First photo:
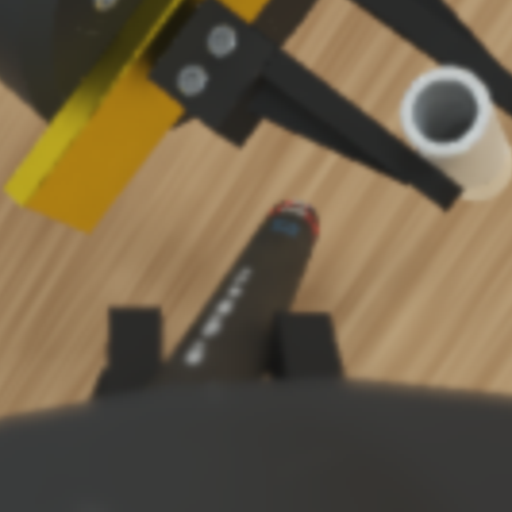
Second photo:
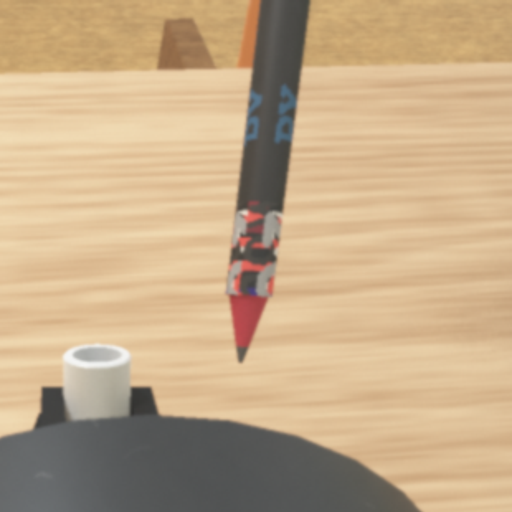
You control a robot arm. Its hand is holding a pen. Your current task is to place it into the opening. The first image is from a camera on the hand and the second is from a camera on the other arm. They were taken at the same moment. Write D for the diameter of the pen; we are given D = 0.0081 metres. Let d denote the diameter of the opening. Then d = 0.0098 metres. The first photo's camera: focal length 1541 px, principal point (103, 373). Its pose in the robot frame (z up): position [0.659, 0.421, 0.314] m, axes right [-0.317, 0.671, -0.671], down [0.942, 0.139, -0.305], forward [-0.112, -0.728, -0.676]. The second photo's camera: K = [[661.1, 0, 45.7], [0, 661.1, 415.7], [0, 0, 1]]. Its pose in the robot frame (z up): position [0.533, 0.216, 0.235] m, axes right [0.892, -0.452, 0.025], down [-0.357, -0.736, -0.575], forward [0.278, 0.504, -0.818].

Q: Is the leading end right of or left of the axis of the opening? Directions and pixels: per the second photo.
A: Right

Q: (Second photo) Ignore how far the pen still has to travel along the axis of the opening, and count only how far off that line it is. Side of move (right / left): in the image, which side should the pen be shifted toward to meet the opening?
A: Left

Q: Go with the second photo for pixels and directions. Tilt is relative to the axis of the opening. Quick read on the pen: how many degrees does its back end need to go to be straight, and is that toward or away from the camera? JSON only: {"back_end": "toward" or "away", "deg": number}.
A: {"back_end": "toward", "deg": 15}

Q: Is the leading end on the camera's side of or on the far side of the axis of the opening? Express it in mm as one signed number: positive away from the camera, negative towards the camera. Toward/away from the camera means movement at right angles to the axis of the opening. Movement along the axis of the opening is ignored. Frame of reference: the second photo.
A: -2.6

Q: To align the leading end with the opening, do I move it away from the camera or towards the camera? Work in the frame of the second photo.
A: Away

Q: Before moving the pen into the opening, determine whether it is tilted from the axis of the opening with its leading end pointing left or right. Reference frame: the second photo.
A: Left
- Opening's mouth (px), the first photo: (444, 111)
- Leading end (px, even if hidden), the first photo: (297, 217)
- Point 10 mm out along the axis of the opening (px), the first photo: (437, 98)
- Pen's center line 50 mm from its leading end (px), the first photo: (271, 266)
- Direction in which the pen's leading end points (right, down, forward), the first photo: [0.18, -0.22, 0.96]
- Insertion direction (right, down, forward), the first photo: [0.31, 0.01, 0.95]
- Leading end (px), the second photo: (240, 362)
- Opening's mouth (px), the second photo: (97, 354)
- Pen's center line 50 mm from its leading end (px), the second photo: (276, 68)
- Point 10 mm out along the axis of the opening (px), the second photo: (97, 303)
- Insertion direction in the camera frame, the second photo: [0.02, 0.91, 0.40]
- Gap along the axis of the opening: 0.2 mm
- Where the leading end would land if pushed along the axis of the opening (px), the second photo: (240, 364)
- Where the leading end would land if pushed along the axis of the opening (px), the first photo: (297, 217)

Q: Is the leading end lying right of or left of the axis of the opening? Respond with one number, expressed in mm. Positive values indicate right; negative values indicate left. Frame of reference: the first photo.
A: -22.0

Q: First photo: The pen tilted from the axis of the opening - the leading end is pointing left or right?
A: Left

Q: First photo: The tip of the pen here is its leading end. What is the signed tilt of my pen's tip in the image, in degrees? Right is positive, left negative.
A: -7°
